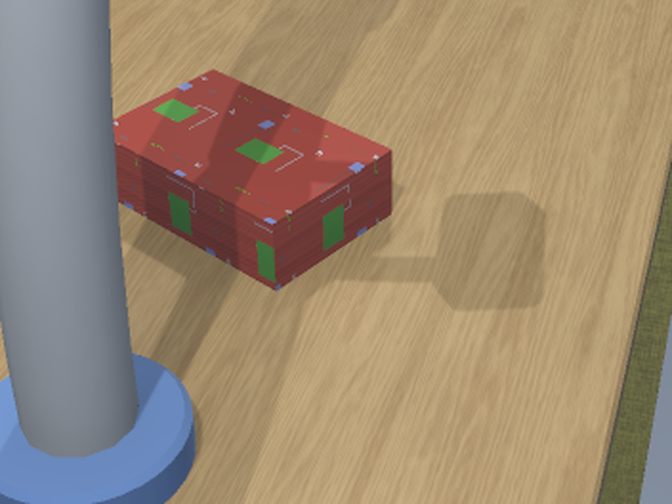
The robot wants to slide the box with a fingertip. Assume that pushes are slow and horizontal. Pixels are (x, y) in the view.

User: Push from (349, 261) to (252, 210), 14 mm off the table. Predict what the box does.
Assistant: It slides, and turns clockwise by about 5° (seen from above).
